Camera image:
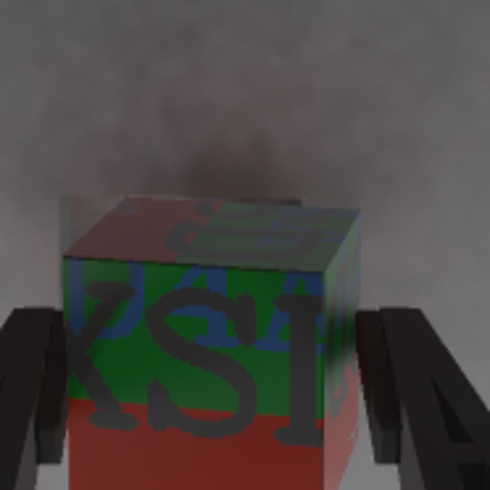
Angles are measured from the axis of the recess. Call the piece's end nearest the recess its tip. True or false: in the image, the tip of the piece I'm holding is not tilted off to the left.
True
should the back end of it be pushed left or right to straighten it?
right
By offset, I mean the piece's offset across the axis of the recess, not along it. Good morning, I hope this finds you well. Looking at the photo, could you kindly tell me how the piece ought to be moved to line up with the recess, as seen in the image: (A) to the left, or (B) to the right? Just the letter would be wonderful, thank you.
A
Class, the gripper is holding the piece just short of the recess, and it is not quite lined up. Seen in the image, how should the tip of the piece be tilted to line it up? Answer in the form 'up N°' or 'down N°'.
down 6°
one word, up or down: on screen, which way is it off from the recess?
up
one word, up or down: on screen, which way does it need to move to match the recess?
down
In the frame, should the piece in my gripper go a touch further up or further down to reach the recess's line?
down
